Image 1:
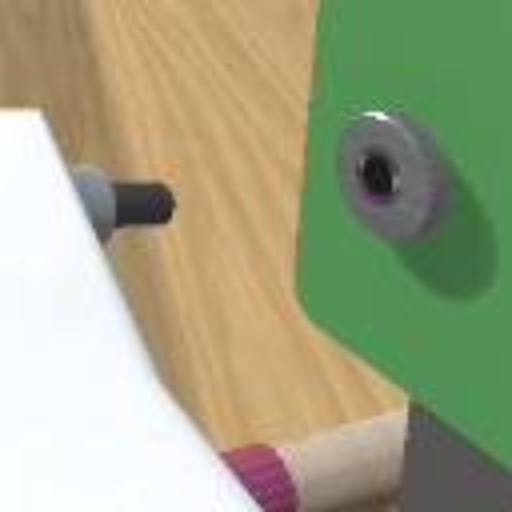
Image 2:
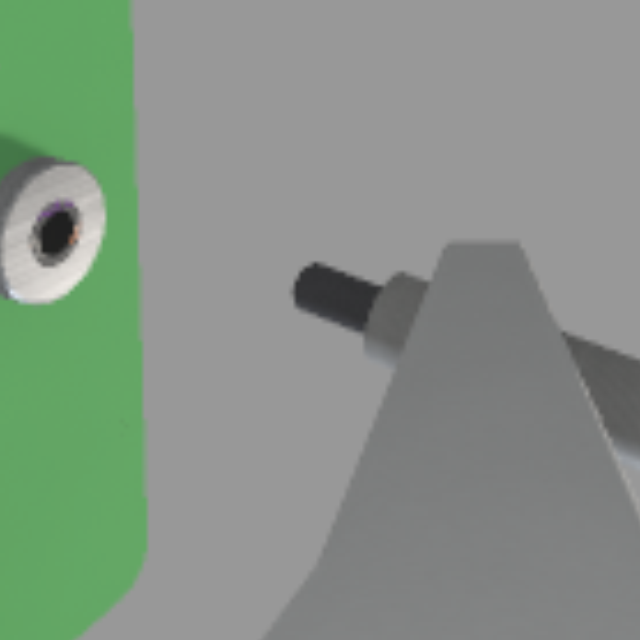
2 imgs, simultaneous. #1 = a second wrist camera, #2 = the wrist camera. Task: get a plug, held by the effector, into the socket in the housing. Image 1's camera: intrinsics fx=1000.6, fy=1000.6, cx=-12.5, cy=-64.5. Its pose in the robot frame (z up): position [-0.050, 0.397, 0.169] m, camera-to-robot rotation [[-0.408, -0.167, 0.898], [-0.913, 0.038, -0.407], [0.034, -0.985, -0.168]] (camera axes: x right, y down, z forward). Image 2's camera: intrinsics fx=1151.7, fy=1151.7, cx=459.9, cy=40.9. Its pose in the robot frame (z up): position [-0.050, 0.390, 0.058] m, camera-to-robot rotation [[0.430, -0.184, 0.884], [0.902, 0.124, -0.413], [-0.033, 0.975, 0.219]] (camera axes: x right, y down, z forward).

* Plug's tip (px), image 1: (166, 203)
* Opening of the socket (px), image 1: (378, 176)
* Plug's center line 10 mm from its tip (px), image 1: (101, 205)
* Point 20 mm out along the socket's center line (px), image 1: (265, 196)
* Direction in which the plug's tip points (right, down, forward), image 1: [0.90, 0.09, 0.43]
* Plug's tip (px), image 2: (302, 283)
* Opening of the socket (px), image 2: (56, 233)
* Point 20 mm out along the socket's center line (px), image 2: (187, 266)
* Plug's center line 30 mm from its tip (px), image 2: (547, 378)
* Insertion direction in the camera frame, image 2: [-0.90, -0.12, 0.41]
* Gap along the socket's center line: 33.9 mm
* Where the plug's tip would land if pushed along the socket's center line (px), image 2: (72, 226)
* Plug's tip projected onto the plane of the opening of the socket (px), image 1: (363, 168)

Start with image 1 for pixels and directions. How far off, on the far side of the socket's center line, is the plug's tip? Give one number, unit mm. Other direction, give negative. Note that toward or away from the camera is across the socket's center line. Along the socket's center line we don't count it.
2.4

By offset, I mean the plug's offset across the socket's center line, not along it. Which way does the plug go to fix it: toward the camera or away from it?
Toward the camera, 2.4 mm.

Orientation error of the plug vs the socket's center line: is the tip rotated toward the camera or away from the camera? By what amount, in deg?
Away, 4°

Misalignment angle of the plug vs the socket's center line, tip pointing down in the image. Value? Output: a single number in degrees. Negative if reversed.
6

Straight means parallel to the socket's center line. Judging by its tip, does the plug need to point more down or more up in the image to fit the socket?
up
